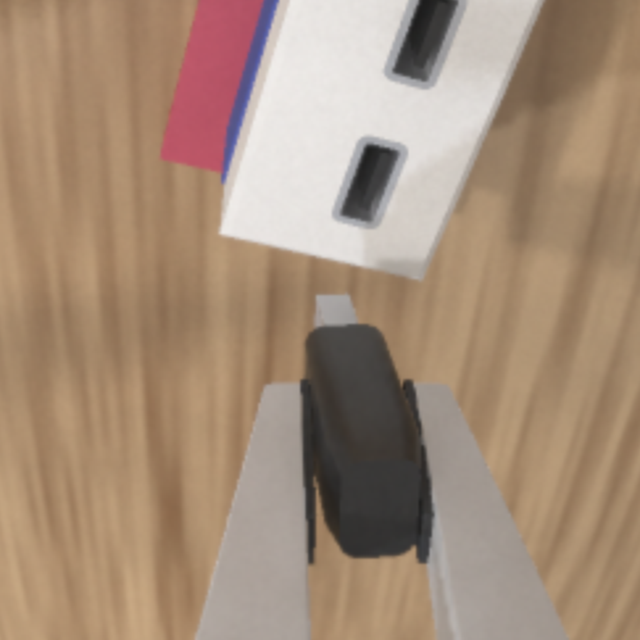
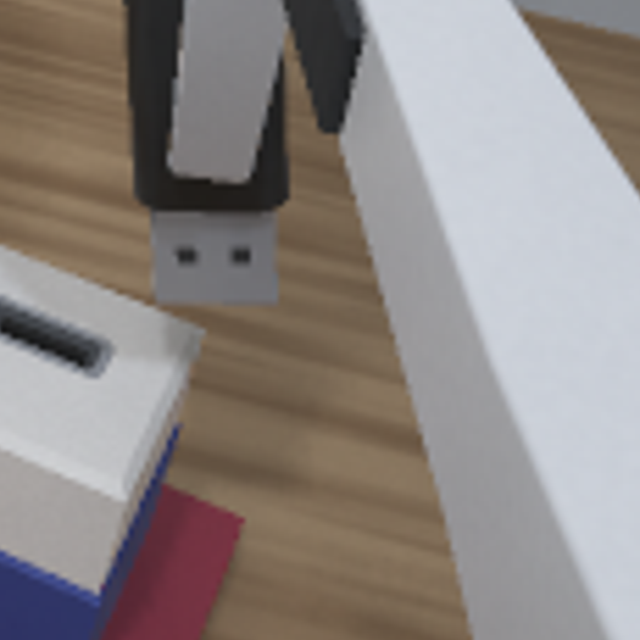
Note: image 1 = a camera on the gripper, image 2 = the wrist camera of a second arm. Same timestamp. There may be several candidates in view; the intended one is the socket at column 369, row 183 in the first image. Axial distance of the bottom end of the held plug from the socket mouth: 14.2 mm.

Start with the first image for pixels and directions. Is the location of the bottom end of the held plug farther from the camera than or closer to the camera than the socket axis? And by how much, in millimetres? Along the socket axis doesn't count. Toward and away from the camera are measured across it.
14.4 mm farther
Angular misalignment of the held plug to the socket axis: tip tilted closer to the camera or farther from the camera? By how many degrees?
15° farther
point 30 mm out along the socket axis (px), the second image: x=105, y=105
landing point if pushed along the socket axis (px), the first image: x=330, y=269
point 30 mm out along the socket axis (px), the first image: x=380, y=329
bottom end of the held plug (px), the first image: x=331, y=335
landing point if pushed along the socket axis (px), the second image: x=182, y=399
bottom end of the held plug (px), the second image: x=215, y=293
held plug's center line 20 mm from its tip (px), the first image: x=351, y=407
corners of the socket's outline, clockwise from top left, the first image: x=365, y=142, x=400, y=150, x=372, y=223, x=338, y=215
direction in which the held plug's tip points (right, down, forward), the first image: [-0.07, -0.47, 0.88]
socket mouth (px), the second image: x=43, y=335
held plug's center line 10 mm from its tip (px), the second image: x=212, y=206
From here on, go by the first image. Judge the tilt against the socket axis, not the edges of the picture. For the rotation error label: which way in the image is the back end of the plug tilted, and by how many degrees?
Right, 7°
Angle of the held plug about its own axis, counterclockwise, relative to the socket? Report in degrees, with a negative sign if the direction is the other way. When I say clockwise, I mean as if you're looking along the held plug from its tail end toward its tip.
+15
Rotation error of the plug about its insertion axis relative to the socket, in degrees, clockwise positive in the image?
-15
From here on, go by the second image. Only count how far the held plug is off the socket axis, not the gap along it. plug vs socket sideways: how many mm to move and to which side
15.4 mm, left
